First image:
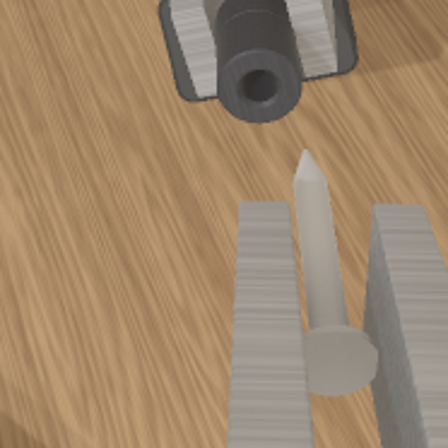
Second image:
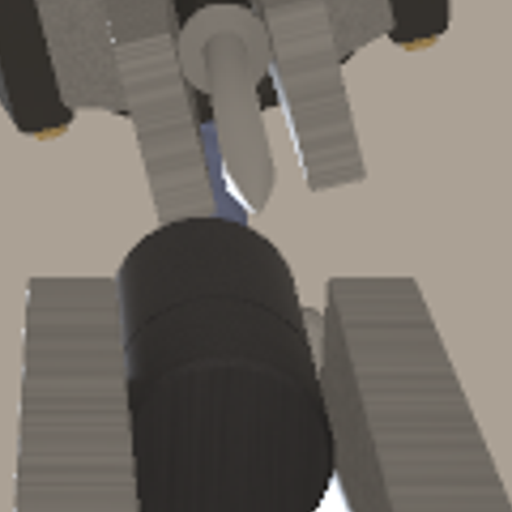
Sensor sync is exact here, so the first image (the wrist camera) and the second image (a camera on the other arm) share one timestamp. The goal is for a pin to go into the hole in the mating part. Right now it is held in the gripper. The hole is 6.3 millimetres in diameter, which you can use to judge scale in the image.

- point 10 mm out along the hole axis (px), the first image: (262, 120)
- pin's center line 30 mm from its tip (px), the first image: (326, 306)
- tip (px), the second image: (257, 212)
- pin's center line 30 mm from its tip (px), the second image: (230, 80)
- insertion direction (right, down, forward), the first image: [0.01, -0.41, 0.91]
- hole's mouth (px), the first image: (259, 88)
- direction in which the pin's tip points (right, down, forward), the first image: [0.00, -0.47, 0.88]
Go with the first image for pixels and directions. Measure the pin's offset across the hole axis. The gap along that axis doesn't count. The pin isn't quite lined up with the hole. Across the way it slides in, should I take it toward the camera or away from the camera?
away
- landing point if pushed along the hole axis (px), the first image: (293, 63)
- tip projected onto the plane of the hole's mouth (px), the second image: (286, 340)
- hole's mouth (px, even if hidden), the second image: (203, 301)
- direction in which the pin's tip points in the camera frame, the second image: [-0.03, 0.30, -0.95]
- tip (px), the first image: (305, 150)
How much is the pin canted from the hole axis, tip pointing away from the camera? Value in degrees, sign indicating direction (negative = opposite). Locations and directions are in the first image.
-4
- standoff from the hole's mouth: 25.3 mm
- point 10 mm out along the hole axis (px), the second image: (196, 248)
